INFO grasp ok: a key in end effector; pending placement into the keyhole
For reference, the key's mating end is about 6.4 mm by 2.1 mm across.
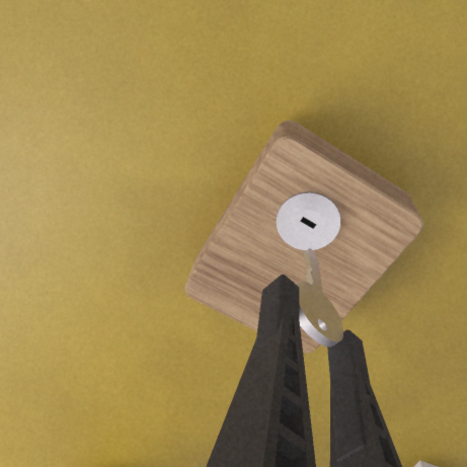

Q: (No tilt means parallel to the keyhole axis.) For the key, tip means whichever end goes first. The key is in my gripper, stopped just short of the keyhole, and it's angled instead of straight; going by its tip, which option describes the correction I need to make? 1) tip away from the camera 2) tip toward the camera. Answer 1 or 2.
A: 1
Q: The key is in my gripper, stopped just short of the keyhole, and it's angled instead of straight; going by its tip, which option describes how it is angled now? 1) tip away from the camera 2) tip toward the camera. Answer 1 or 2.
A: 2
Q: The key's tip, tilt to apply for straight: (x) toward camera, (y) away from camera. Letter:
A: y
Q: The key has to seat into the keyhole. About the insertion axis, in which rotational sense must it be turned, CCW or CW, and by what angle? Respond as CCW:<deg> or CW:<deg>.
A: CCW:13
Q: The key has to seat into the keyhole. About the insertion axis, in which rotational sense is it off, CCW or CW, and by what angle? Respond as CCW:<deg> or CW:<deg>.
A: CW:13
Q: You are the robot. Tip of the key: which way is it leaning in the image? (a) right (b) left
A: b
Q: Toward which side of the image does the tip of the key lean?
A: Left
